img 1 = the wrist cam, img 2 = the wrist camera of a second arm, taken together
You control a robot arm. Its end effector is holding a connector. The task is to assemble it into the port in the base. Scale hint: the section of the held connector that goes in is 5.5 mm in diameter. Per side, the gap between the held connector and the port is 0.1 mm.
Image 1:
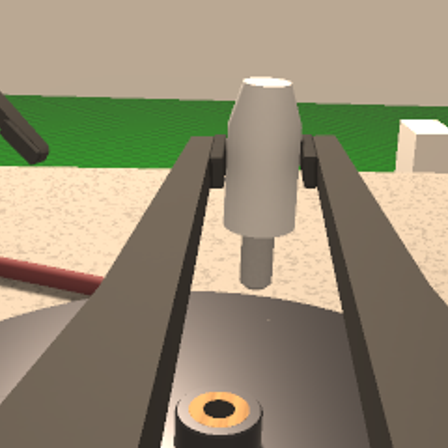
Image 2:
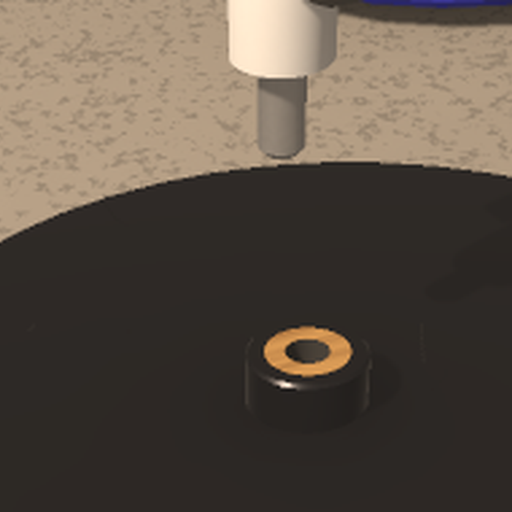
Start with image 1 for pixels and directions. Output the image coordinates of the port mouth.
(219, 409)

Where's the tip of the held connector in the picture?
(255, 285)

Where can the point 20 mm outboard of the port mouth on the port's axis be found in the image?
(223, 306)

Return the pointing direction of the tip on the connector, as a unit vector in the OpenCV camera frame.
[-0.06, 0.96, 0.27]

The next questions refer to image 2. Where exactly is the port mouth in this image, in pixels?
(307, 351)

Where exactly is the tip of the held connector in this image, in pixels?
(281, 151)

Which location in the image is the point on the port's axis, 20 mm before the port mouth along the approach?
(311, 198)

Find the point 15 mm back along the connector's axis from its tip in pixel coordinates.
(283, 17)

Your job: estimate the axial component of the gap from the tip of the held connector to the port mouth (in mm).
23.7 mm

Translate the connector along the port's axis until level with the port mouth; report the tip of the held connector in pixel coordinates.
(279, 334)

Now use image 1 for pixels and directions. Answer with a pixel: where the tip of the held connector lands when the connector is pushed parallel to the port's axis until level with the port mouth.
(248, 407)

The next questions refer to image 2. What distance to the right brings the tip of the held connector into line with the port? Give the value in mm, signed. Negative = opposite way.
+3.6

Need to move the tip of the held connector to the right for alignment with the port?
yes

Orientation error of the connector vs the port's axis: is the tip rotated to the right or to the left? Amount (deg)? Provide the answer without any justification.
0 degrees

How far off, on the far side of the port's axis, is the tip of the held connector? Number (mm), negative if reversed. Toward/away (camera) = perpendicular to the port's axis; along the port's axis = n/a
+3.8

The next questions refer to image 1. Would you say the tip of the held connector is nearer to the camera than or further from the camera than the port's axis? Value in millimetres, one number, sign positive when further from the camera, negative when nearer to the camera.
+0.9

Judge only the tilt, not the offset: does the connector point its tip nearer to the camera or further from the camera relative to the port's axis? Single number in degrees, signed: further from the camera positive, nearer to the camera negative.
0
